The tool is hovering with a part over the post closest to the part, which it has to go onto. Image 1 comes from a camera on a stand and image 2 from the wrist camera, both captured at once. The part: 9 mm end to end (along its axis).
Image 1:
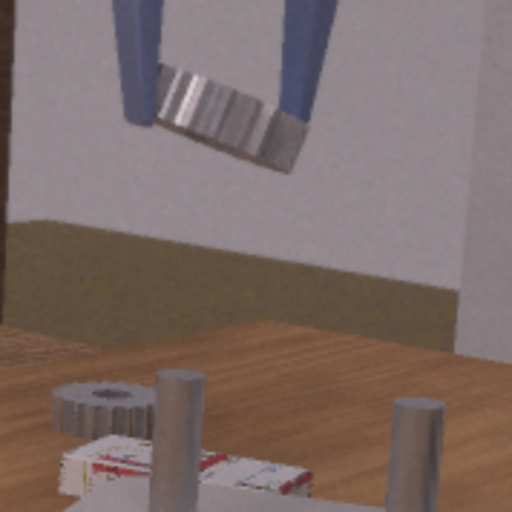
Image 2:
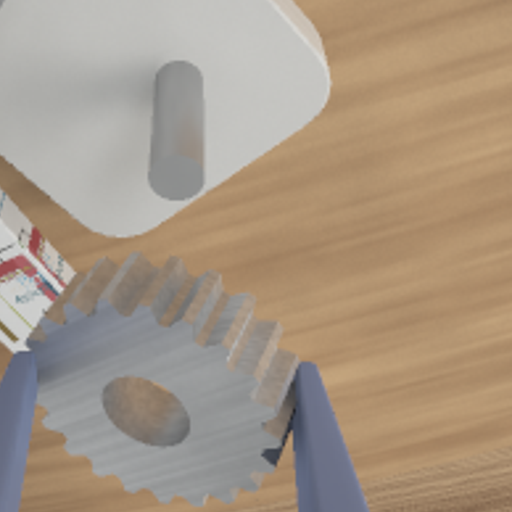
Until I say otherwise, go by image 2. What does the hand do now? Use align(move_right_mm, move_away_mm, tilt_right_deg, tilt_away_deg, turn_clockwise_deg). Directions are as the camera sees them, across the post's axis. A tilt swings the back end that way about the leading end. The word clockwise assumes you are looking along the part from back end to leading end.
align(-0.5, 4.9, 20, 4, 0)
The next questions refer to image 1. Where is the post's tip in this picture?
[181, 374]
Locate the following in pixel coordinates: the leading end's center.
[207, 141]
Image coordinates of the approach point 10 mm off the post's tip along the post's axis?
[184, 324]
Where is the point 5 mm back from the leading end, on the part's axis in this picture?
[217, 116]
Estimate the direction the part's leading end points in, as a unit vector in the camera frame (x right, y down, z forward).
[-0.38, 0.92, 0.07]
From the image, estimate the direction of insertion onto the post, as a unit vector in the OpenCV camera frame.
[-0.04, 0.98, 0.19]
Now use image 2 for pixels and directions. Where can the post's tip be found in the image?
[176, 178]
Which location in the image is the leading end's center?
[174, 362]
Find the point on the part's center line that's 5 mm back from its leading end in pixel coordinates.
[159, 388]
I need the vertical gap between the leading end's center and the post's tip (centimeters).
4.60 cm
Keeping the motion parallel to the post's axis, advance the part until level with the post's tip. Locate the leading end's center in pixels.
[180, 154]
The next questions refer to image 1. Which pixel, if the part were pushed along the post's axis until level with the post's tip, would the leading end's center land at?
[192, 379]
